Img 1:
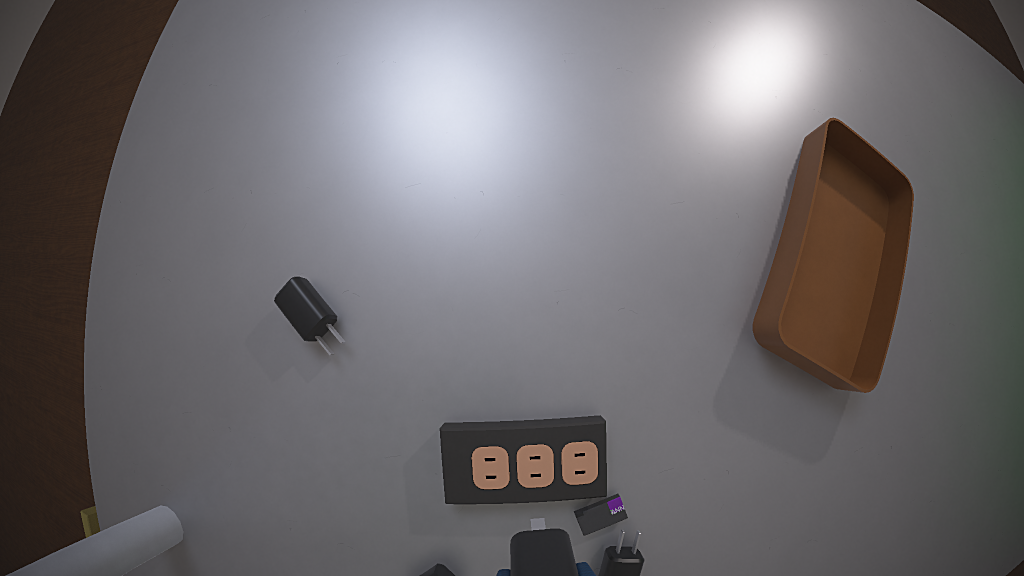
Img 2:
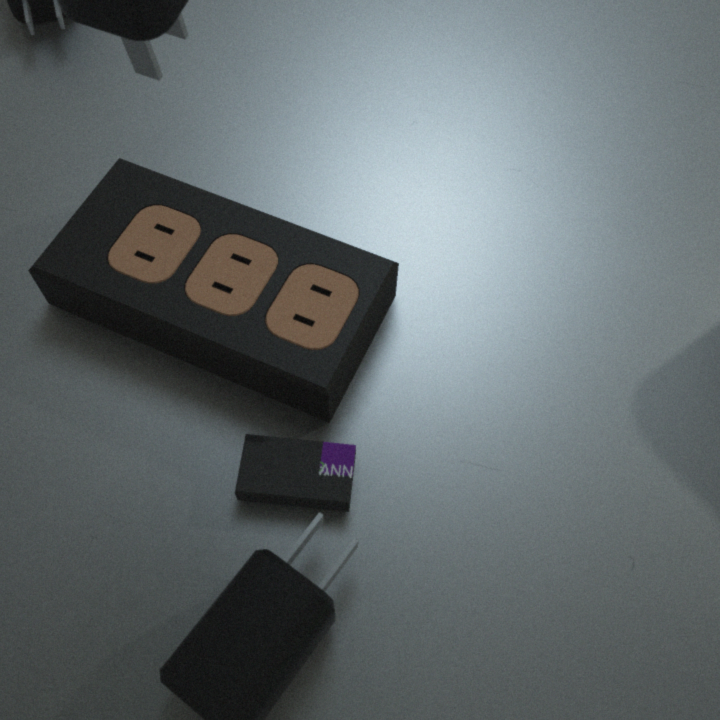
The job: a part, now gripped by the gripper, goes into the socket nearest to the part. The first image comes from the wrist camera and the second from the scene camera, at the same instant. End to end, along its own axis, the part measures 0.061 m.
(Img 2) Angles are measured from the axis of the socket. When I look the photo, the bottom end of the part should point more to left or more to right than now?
left
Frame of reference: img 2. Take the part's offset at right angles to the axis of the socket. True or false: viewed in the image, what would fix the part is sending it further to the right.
True
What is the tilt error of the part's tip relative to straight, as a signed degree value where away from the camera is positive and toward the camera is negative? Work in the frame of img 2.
+6°
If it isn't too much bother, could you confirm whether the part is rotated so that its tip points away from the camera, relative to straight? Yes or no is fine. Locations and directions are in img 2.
Yes
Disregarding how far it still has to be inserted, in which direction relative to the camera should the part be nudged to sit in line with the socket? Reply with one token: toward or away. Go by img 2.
away
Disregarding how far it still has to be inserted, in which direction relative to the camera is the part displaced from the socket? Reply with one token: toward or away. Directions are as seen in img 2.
toward
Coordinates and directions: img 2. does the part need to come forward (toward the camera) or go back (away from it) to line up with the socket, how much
back, 1.6 mm
